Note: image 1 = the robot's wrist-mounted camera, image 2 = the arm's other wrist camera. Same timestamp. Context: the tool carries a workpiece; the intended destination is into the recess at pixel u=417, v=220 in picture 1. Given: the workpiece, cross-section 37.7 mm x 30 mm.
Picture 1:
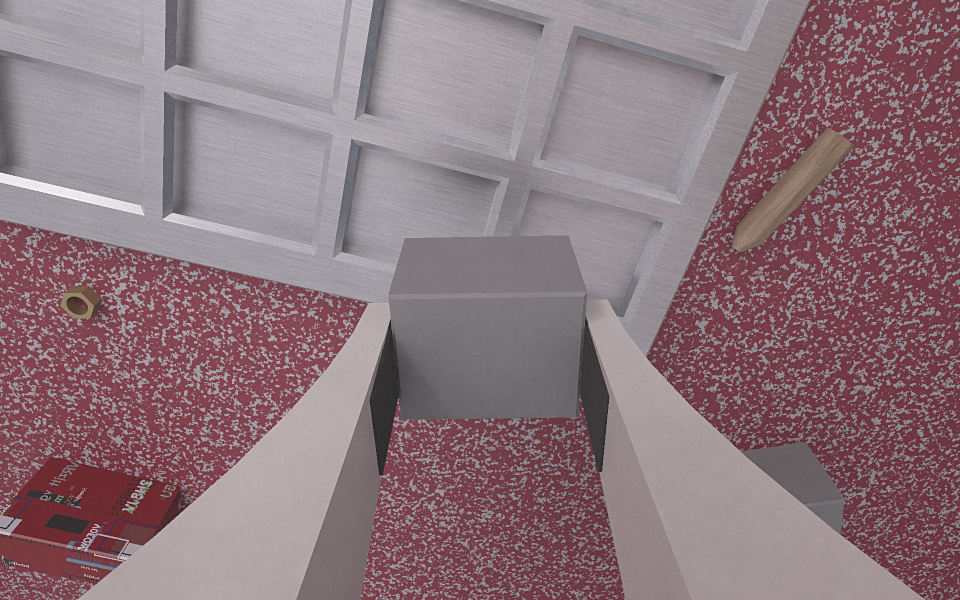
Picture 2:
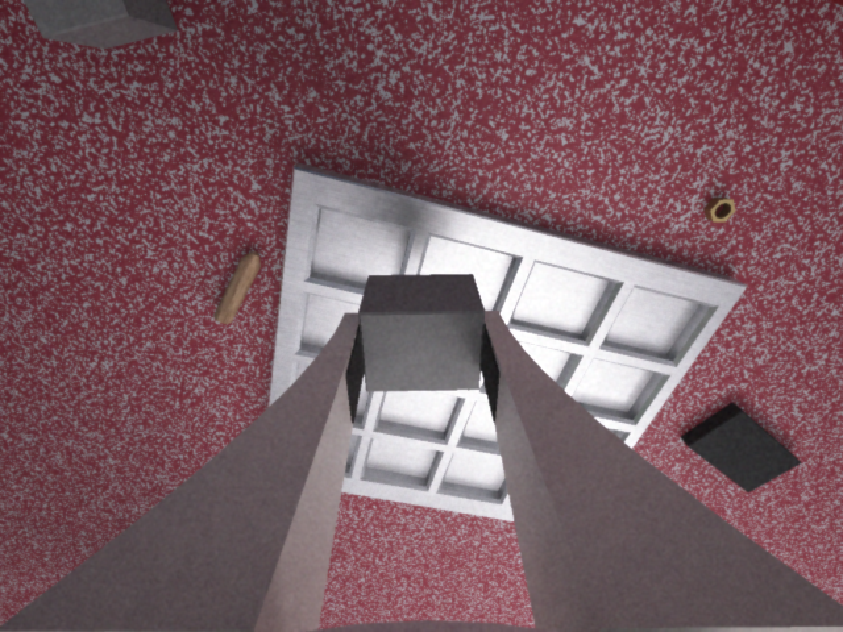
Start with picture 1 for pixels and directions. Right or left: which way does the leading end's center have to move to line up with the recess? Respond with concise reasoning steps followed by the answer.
Leading end at (487, 293), recess at (417, 220)
Gap along the axis ≈ 37.6 mm
Pushed straight in, it lands at (486, 235)
Its miss has a component of 70.0 px right
Scale that way ≈ 3.39 px/mm
Offset = 70.0 / 3.39 = 20.6 mm
Answer: left
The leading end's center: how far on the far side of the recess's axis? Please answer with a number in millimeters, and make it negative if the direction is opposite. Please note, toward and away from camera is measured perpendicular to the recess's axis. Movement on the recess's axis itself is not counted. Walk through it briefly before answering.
Picture 1: leading end at (487, 293), recess at (417, 220)
Picture 2: leading end at (421, 310), recess at (463, 281)
Let g be the gap along the axis, d the offset away from picture 1's camera, and s the offset to the right in picture 1
s ≈ 20.7 mm
In picture 1 it looks 12.5 mm out along the axis: 0.36 g + 0.92 d - 0.15 s = 12.5
In picture 2 it looks 6.4 mm out along the axis: 0.41 g - 0.83 d - 0.37 s = 6.4
Solving: g = 38.3 mm, d = 2.0 mm
Answer: 2.0
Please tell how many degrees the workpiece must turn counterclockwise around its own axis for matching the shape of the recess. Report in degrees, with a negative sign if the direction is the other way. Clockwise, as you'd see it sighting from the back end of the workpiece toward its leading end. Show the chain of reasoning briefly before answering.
Across its leading end, its midline runs from (412, 294) to (562, 291)
Matched to the recess, that would run from (414, 276) to (558, 309)
So it's rolled about 16° counterclockwise
Answer: -16
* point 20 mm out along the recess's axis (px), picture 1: (410, 246)
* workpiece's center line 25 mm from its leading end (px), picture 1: (488, 348)
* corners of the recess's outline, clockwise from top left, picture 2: (431, 237), (518, 259), (493, 321), (412, 302)
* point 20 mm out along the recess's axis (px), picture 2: (468, 300)
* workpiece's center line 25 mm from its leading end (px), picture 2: (422, 346)
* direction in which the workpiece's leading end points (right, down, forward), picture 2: [0.00, -0.47, 0.88]
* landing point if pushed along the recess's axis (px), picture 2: (420, 272)
